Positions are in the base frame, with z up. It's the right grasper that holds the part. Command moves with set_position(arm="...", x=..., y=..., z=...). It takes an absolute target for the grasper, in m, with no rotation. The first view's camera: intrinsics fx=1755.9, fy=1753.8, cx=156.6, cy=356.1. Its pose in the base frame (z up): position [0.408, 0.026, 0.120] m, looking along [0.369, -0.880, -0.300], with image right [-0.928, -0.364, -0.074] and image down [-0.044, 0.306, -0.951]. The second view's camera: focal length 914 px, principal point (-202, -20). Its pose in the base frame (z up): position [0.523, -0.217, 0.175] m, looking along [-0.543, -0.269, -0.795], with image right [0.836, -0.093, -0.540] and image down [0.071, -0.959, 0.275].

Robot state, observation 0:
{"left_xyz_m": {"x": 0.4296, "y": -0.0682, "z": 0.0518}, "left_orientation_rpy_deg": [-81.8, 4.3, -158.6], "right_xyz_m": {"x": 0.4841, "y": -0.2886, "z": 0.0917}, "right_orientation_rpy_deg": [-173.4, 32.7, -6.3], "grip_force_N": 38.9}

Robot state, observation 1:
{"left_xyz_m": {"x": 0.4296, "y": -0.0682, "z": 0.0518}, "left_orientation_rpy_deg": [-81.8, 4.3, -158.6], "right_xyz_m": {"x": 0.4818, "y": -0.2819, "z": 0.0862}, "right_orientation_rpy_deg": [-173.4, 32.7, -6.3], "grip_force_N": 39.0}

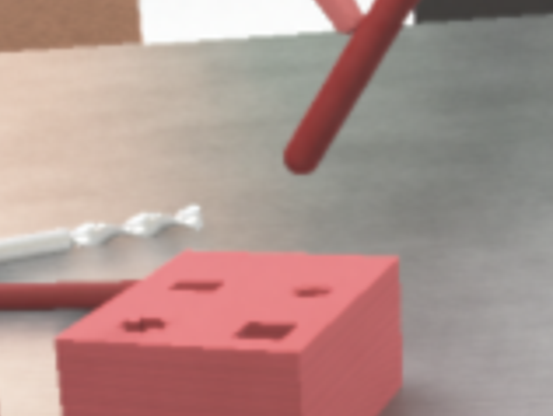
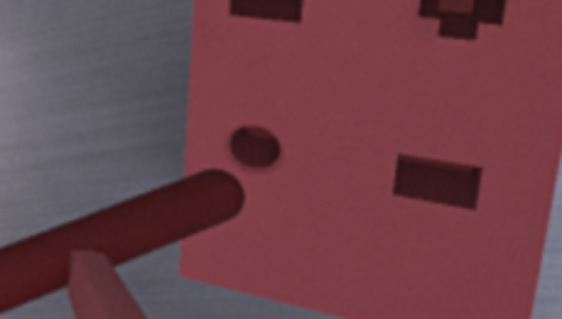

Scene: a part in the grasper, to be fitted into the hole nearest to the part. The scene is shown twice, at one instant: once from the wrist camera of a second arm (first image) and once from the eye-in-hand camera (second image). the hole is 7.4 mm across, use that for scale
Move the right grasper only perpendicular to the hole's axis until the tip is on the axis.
set_position(arm="right", x=0.4811, y=-0.2877, z=0.0862)
